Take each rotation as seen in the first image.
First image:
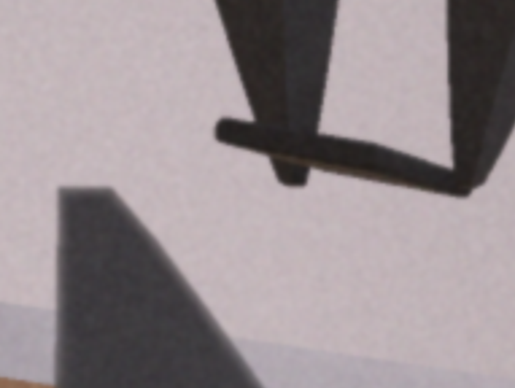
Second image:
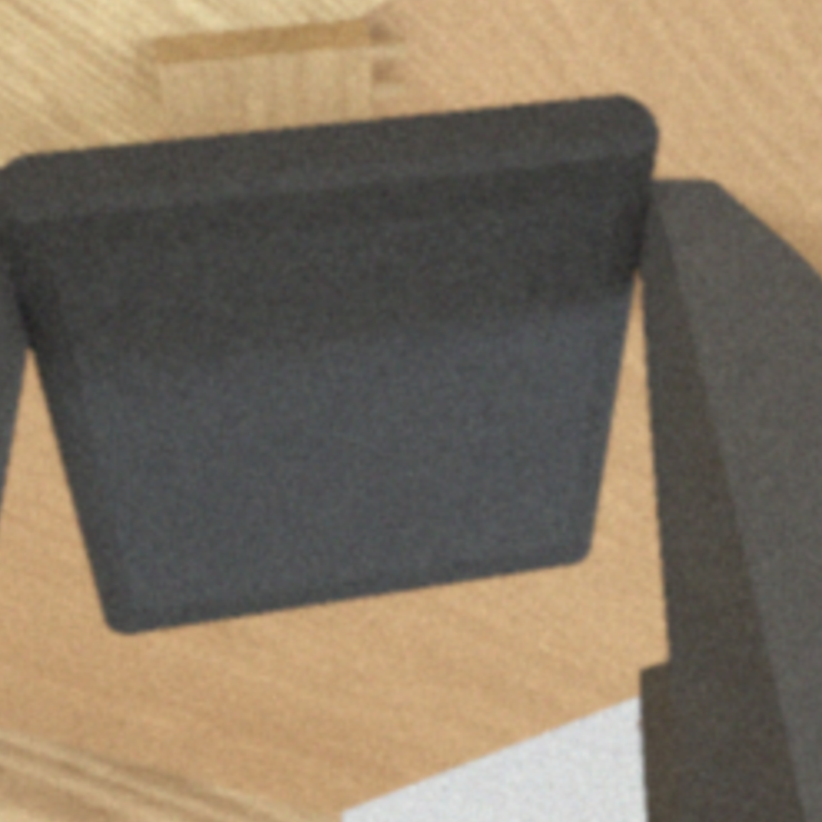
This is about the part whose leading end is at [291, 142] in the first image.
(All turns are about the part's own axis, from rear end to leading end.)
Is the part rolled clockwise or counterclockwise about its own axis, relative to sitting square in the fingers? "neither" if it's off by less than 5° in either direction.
clockwise
